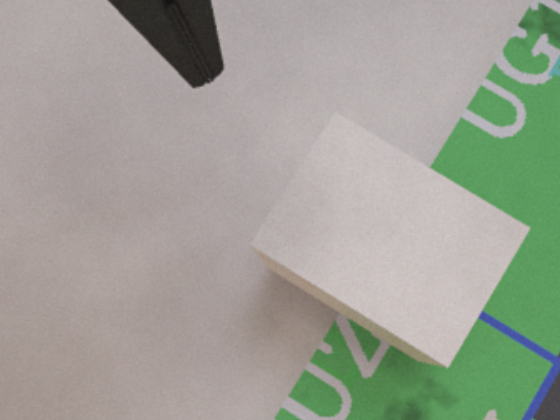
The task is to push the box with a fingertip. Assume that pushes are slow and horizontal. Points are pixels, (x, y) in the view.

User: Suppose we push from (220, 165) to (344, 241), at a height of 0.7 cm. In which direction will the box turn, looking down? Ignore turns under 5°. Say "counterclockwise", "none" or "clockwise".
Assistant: none

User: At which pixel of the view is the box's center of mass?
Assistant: (381, 250)
